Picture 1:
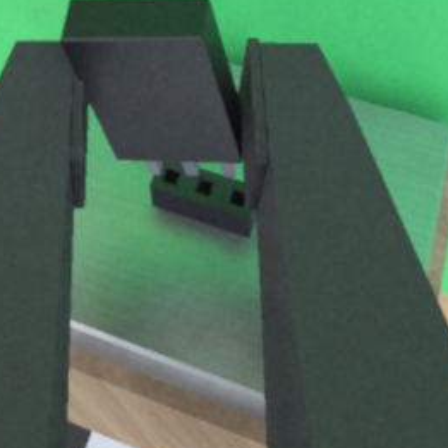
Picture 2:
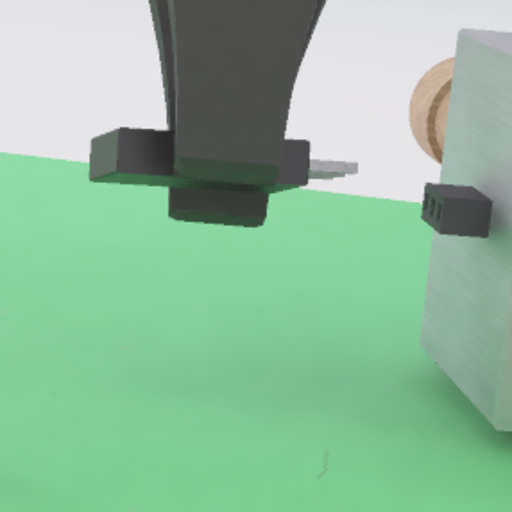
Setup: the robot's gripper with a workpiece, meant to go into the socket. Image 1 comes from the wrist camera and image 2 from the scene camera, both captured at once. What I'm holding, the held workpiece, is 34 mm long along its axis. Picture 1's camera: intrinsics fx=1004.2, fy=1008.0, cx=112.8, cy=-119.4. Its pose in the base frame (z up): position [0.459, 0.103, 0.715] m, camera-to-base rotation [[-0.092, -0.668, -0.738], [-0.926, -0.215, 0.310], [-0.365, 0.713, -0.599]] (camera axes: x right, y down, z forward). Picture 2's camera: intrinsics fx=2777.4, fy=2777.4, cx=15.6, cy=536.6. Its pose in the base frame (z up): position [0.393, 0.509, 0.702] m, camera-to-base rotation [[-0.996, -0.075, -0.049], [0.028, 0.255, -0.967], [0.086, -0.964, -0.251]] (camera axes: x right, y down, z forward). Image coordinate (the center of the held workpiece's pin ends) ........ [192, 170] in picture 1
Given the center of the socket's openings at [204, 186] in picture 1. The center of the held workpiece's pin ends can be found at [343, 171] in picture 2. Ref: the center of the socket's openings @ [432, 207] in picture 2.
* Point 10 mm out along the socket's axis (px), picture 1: [202, 154]
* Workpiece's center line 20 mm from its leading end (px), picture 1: [160, 87]
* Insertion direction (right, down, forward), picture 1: [0.09, 0.67, 0.74]
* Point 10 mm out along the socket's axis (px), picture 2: [360, 202]
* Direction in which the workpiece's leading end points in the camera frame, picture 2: [0.98, 0.04, 0.21]
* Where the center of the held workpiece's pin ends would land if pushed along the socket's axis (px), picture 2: [435, 178]
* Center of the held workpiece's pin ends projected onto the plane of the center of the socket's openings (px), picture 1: [195, 211]
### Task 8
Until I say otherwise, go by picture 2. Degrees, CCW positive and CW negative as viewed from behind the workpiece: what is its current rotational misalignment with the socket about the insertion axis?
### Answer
12°
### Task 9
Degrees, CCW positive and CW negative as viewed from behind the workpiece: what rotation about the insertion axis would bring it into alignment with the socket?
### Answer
-12°
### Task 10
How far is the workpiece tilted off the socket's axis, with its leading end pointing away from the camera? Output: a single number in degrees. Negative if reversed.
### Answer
+10
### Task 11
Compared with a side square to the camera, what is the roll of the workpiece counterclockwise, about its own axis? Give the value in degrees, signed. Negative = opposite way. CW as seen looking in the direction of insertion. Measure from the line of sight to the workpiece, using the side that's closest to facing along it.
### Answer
+6
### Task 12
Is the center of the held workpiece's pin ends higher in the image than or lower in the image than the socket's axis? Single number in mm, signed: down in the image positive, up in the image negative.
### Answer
-4.0
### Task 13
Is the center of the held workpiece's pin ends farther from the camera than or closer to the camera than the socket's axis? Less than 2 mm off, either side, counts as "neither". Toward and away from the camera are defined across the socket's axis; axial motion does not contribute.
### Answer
neither
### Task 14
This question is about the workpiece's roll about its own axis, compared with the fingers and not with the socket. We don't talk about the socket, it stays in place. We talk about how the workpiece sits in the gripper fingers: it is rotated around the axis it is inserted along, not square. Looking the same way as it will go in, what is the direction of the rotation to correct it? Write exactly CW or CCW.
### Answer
CCW
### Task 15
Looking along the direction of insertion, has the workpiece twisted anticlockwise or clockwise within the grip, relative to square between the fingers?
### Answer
clockwise
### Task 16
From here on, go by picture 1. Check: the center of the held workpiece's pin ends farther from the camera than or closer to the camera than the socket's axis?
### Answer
Closer
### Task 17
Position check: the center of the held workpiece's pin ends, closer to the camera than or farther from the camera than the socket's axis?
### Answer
Closer
